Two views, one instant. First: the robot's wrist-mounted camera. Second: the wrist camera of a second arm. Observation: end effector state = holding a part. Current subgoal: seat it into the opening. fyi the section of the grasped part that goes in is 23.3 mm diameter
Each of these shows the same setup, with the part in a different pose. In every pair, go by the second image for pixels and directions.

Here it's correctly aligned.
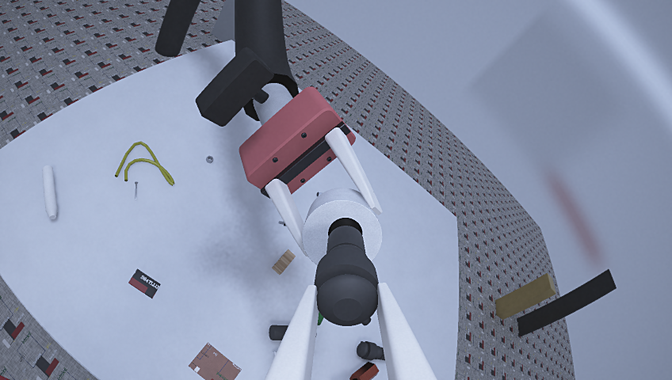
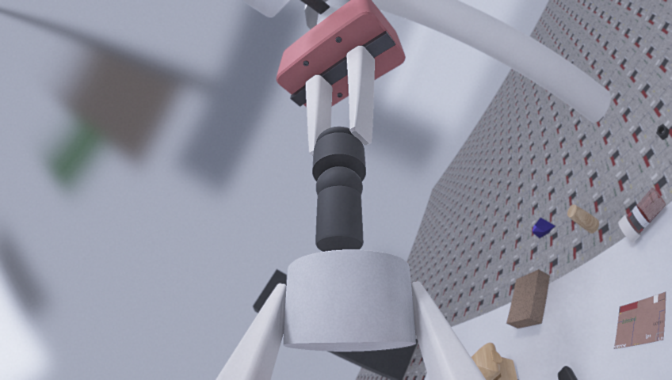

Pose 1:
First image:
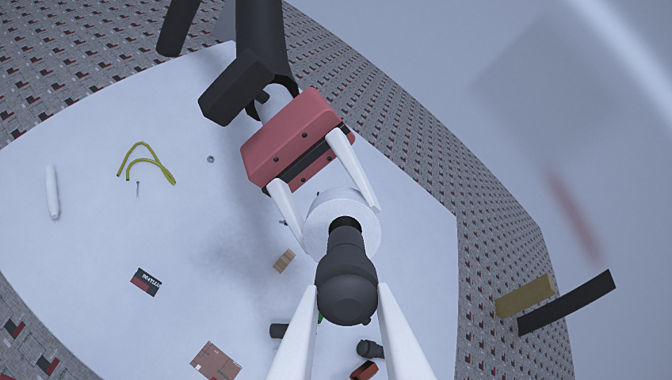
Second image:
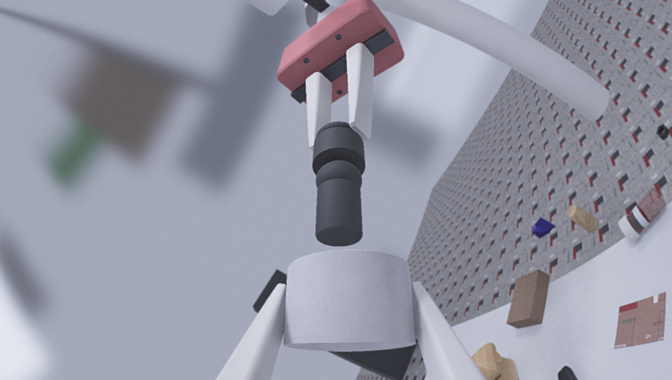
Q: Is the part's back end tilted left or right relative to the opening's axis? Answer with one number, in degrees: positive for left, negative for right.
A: 0
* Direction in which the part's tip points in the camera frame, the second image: [0.00, 0.82, -0.57]
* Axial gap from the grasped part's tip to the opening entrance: 17.6 mm

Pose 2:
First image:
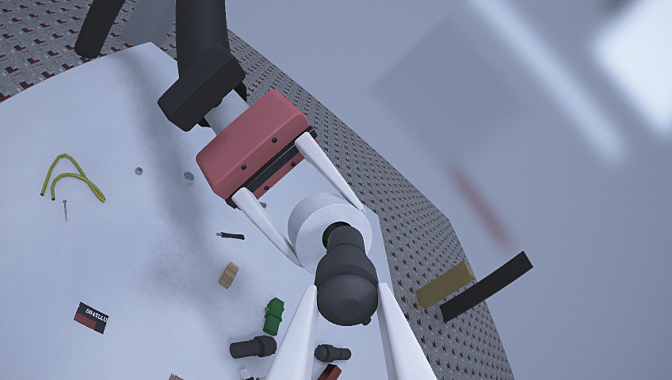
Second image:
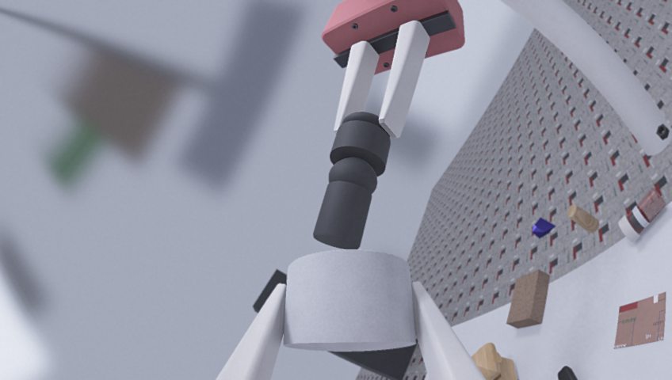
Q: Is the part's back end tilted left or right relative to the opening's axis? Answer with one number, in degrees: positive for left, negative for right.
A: -15
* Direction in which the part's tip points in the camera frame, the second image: [-0.26, 0.89, -0.37]
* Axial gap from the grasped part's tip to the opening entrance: 13.9 mm

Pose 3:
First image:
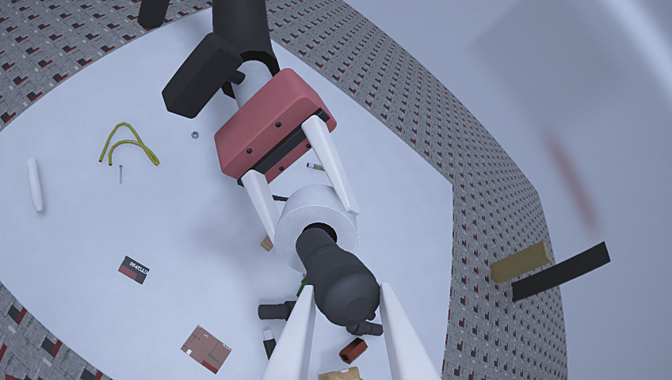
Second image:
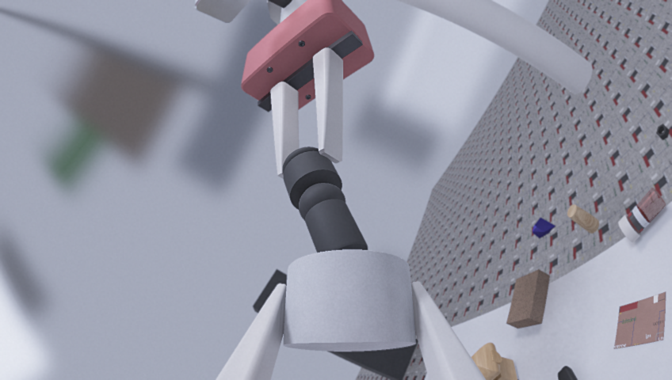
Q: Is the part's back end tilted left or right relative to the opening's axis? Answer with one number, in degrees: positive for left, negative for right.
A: +21
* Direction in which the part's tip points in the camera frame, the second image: [0.35, 0.69, -0.63]
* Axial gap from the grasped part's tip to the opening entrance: 6.2 mm

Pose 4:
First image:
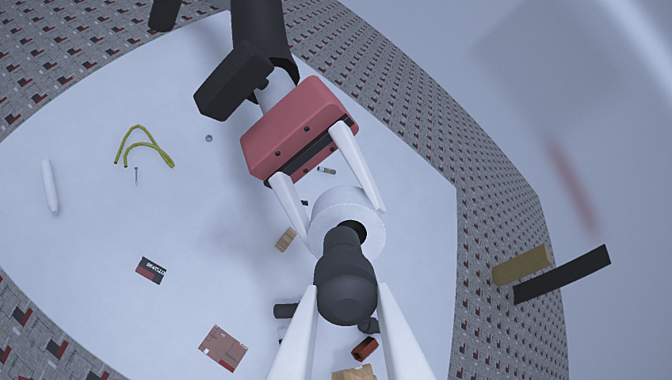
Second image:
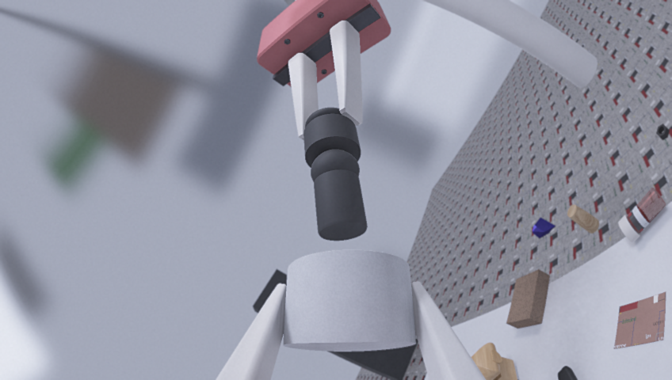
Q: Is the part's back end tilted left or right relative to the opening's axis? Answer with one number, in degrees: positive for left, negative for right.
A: +6
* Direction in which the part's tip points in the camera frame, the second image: [0.11, 0.86, -0.50]
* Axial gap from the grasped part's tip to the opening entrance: 16.8 mm

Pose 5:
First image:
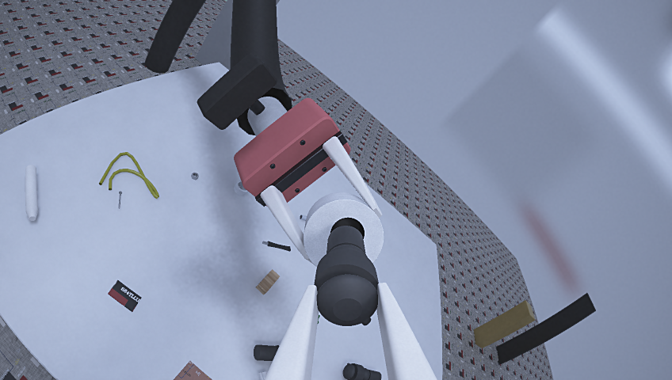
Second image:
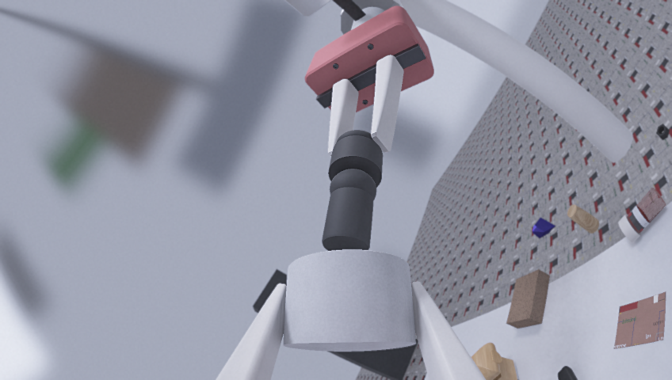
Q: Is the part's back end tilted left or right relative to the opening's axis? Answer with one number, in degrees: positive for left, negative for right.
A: -8
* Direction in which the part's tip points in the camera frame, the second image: [-0.14, 0.79, -0.59]
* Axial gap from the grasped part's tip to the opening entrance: 12.5 mm
